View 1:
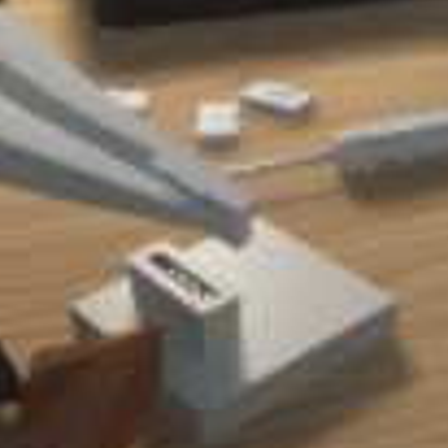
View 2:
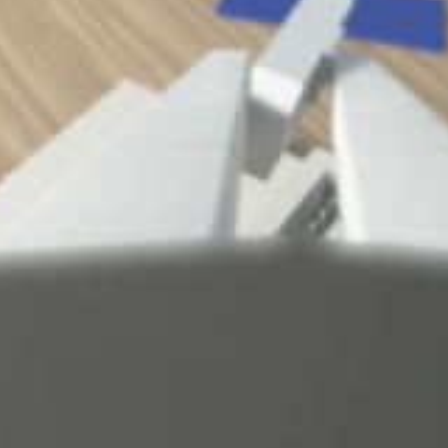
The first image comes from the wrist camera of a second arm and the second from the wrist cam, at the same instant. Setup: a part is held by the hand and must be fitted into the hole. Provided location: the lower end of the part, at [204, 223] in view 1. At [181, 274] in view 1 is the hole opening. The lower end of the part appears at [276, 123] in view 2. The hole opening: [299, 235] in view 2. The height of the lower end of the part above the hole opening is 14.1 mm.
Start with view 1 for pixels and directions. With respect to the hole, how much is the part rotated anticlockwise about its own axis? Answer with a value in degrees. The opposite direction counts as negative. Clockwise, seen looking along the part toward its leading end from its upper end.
11.6
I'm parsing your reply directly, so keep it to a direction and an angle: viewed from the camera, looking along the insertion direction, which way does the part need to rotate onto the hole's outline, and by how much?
clockwise 11.6°
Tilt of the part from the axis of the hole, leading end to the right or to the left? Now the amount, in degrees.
Left, 1.0 deg
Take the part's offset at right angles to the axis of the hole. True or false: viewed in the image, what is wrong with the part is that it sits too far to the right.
True
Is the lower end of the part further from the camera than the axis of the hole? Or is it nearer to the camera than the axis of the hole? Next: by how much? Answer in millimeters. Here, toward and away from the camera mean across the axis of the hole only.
Further, 1.6 mm
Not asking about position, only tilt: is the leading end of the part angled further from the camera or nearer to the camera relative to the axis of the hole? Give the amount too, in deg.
Further, 12.7 deg
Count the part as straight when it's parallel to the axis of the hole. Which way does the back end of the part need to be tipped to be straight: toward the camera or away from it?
The back end needs to be tipped away from the camera.
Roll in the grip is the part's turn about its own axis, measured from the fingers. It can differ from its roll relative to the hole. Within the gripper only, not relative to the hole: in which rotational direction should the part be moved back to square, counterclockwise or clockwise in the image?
Counterclockwise
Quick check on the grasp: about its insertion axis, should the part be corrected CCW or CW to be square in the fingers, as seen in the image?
CCW
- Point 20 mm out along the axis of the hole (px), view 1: [175, 208]
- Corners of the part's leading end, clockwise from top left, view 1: [157, 206], [171, 195], [252, 241], [238, 253]
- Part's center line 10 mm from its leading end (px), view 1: [202, 194]
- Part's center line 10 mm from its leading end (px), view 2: [298, 60]
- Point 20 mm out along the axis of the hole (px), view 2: [316, 118]
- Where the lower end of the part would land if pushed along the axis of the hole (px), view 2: [266, 203]
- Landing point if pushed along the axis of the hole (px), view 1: [207, 269]
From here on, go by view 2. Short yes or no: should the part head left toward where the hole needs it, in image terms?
No
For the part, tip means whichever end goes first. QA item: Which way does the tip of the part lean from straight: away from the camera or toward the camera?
The tip leans 7.7° toward the camera.
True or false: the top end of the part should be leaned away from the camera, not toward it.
False
